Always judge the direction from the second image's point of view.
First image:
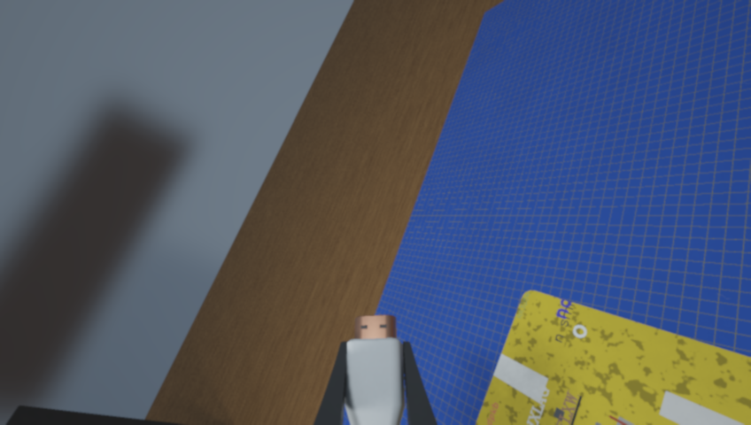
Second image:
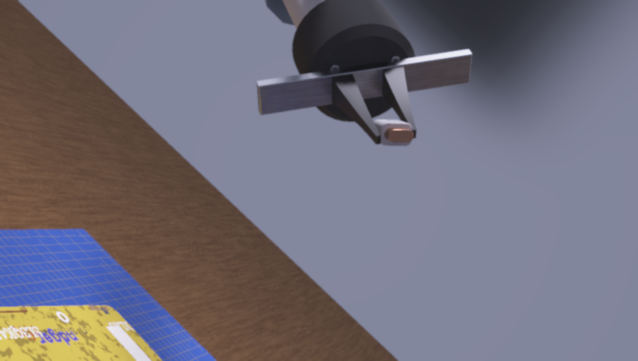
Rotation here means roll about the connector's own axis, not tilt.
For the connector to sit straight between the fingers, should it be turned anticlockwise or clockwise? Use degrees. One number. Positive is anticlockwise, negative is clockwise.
10.6
